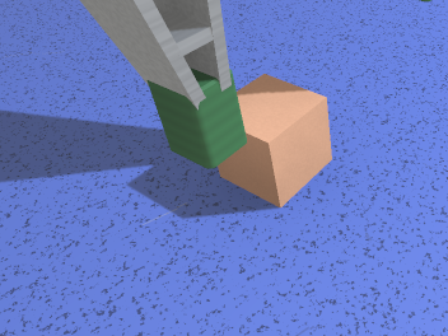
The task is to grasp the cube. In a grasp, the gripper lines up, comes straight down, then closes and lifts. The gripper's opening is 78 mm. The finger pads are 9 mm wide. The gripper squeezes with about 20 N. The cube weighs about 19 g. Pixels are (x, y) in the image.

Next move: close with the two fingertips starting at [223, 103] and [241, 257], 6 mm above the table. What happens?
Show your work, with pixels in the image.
Way in: clear.
The fingers overlap it by 21 mm from their tips.
They meet a corner or a slope.
That's too steep for friction to hold.
Answer: It slips out as the fingers close.
